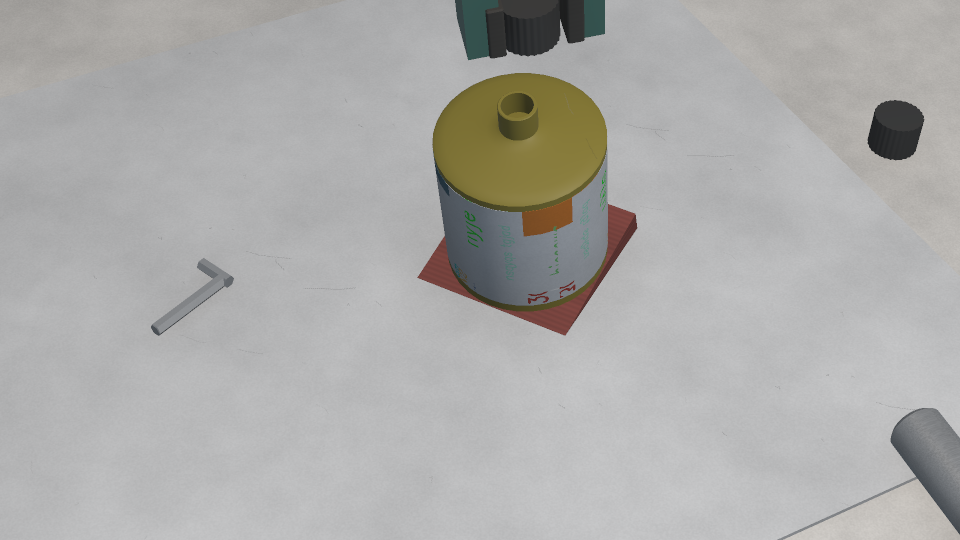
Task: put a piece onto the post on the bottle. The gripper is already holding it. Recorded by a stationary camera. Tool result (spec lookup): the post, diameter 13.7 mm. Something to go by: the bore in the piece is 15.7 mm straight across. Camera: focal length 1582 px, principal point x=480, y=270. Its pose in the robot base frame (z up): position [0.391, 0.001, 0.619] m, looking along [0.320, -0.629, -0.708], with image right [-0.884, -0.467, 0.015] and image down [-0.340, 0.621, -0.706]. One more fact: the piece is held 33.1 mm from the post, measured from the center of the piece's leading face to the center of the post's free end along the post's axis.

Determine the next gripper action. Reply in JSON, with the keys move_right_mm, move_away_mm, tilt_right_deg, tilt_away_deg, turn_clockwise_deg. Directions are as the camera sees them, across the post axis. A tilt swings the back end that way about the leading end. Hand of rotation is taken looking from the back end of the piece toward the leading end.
{"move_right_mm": -5.5, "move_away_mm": 0.2, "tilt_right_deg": -1, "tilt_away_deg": -5, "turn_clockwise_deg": 0}
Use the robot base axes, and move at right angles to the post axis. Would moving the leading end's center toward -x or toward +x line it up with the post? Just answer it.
+x
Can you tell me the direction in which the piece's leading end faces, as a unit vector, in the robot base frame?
[-0.03, -0.10, -0.99]
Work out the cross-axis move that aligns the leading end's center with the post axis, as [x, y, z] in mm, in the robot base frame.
[4.9, 2.5, -0.4]
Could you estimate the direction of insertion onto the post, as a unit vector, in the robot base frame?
[0.00, -0.18, -0.98]
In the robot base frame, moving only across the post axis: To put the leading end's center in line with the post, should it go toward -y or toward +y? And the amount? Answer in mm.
+y, 2.5 mm
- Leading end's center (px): x=529, y=35
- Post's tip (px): x=517, y=105
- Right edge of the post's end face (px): x=537, y=103
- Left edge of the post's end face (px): x=497, y=106
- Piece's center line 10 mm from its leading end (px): x=528, y=11
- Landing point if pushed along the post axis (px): x=533, y=104
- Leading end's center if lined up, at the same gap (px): x=512, y=36
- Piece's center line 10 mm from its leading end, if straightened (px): x=527, y=13
